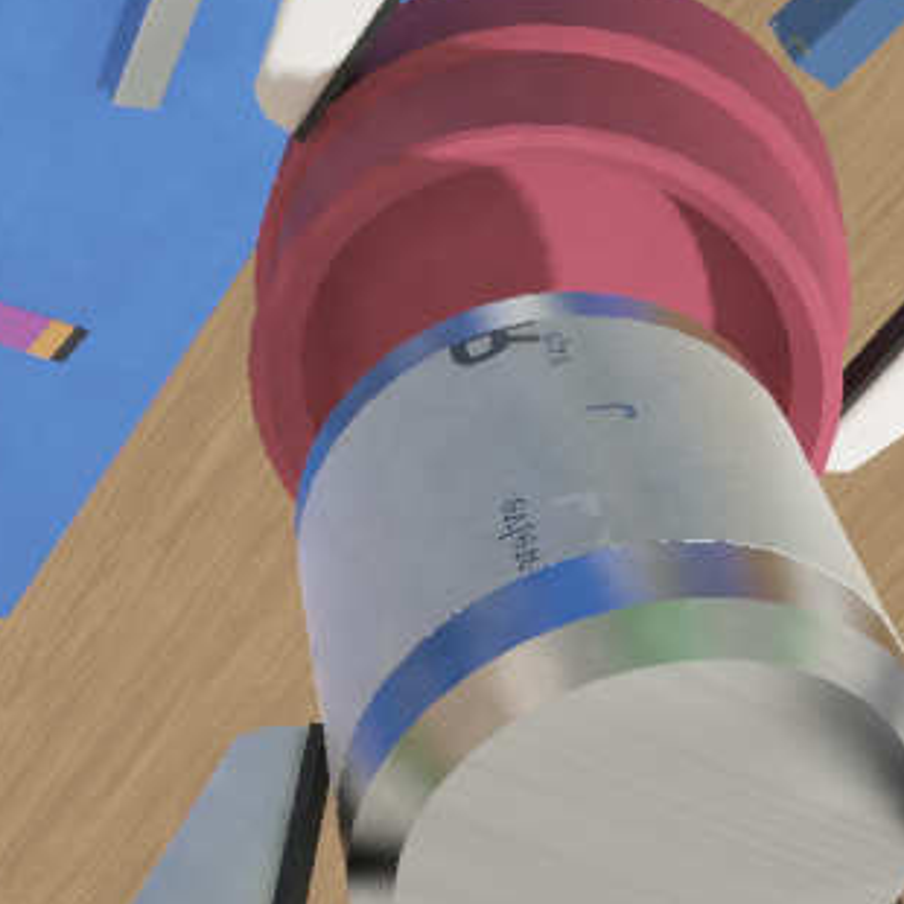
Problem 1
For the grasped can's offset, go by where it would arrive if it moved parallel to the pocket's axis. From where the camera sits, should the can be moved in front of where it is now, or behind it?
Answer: behind

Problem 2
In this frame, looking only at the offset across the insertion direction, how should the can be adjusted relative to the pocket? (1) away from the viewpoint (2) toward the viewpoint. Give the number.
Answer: 1

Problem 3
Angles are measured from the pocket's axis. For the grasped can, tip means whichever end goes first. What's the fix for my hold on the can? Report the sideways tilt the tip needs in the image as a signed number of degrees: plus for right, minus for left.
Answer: 13°

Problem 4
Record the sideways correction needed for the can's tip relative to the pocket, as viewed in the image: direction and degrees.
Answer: Right, 13°
